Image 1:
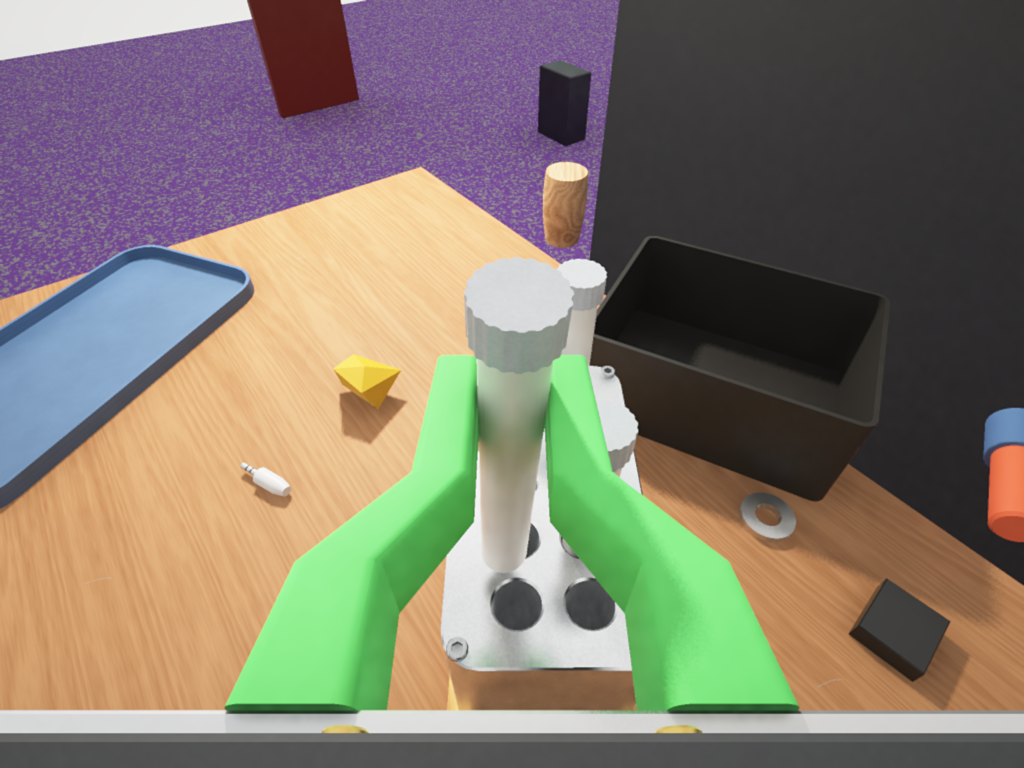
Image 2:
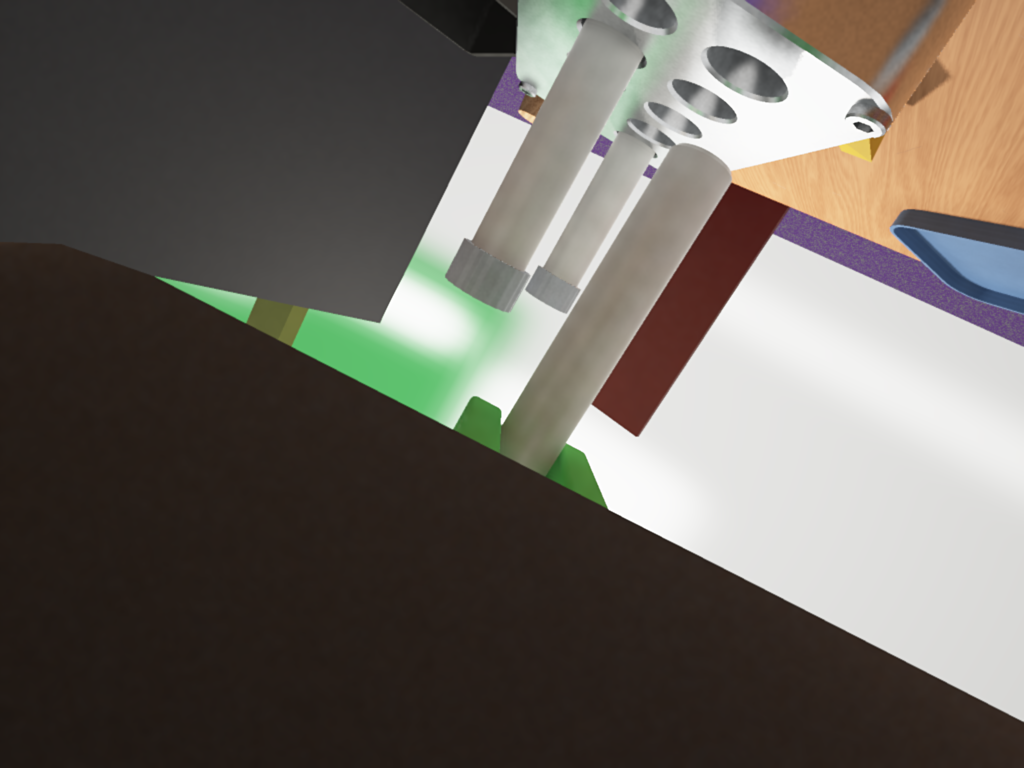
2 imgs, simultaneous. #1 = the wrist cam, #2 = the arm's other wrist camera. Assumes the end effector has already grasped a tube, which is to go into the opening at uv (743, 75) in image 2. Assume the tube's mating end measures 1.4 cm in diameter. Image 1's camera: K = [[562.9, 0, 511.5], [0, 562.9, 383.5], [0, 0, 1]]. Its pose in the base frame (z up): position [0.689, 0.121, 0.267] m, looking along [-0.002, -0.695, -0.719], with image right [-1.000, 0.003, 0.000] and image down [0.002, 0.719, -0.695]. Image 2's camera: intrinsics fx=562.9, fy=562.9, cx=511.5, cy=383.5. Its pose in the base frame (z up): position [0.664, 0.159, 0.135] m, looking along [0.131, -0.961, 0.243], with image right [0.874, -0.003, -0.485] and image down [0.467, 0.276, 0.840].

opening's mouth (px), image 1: [517, 603]
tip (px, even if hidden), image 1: [503, 551]
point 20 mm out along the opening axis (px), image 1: [517, 574]
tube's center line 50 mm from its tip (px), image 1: [508, 470]
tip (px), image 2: [702, 161]
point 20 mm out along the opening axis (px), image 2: [680, 181]
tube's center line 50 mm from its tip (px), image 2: [571, 373]
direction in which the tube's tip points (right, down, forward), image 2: [0.51, -0.85, -0.14]
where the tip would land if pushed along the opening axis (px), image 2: [739, 101]
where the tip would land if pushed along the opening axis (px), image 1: [504, 570]

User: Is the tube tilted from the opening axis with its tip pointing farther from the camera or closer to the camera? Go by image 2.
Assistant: farther

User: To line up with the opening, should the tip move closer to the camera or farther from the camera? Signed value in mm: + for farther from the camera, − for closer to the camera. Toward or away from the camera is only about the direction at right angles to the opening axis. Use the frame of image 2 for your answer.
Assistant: -11.7

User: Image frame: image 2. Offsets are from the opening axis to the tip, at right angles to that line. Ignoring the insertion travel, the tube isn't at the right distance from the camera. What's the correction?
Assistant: Bring it closer to the camera.
